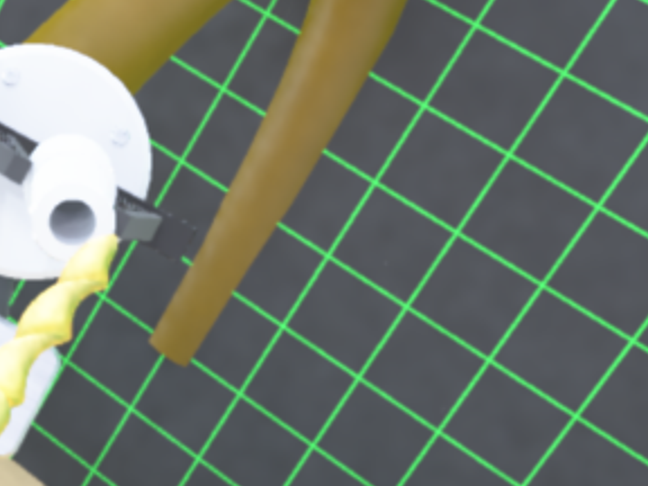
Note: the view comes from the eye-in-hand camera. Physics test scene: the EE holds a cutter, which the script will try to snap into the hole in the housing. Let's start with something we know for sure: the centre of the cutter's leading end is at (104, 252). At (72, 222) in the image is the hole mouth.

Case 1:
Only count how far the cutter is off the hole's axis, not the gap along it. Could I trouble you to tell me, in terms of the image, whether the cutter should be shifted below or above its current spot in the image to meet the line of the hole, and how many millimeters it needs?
Above, 4.8 mm
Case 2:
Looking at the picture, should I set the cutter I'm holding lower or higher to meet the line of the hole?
higher
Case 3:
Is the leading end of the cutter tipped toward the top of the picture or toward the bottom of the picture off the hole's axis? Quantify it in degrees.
7° up
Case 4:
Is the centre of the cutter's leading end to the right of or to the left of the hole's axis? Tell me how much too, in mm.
5.2 mm right
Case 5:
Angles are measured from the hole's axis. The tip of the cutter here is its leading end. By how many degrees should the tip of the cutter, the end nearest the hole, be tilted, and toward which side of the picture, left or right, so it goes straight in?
19° to the left
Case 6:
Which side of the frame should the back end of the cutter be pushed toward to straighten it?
Right
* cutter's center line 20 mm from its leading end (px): (65, 302)
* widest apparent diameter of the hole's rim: 48 px
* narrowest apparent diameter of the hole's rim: 47 px
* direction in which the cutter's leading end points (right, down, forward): [0.34, -0.27, 0.90]
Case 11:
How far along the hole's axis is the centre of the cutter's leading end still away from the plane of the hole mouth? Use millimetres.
Unclear from nearly end-on: probably 0 to 4 mm. A side view would settle it.
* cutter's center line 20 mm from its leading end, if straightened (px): (110, 288)
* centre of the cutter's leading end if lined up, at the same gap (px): (72, 224)
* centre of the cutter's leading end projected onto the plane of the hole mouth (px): (104, 250)
